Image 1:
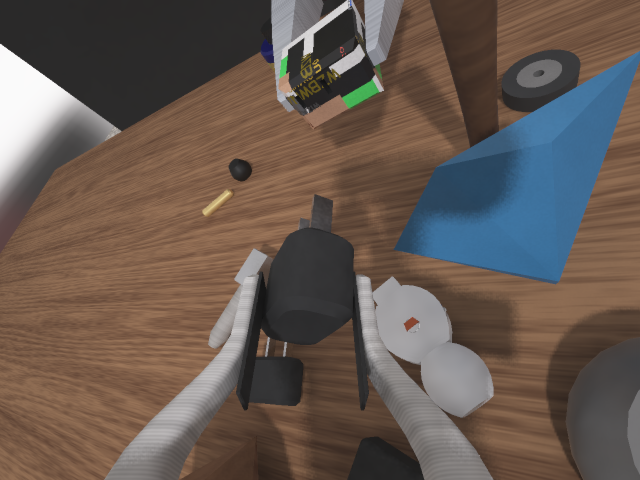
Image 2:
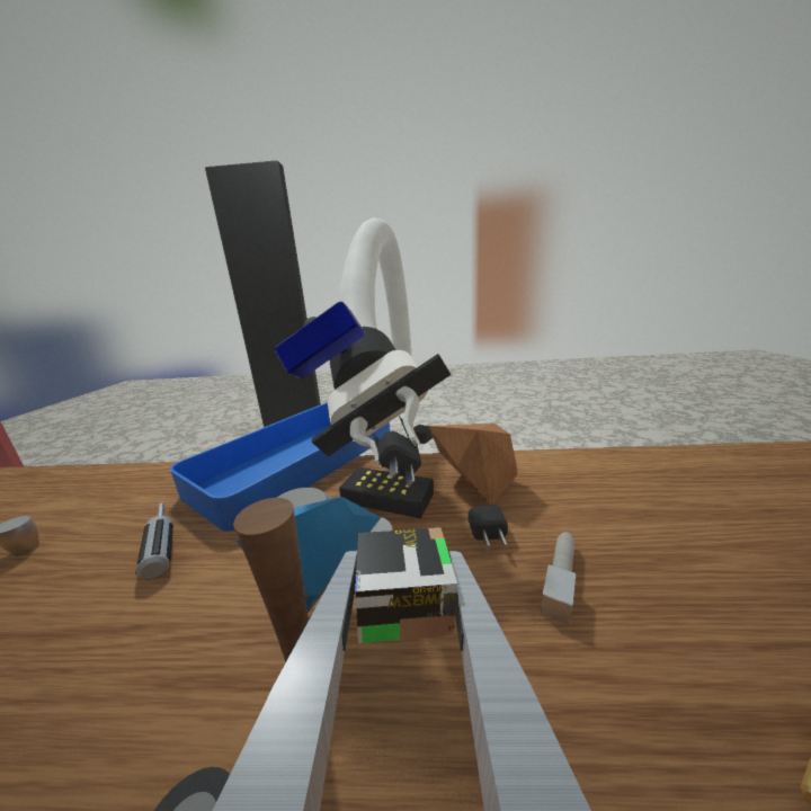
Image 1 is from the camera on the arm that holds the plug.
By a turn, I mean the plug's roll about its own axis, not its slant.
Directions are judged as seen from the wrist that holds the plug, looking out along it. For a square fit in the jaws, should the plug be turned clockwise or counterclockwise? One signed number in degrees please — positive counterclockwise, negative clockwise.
23

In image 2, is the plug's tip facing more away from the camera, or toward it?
toward
